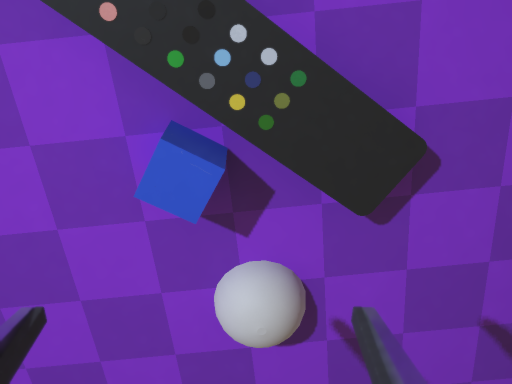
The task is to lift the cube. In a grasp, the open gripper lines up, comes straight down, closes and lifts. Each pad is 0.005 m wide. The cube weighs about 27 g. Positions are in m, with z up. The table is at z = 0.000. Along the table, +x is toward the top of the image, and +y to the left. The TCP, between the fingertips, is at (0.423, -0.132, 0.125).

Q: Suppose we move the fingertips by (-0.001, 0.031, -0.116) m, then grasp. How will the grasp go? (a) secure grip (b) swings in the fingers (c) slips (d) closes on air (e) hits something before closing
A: a

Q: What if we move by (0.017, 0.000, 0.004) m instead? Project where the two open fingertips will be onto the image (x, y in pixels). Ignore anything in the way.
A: (23, 263) and (362, 264)
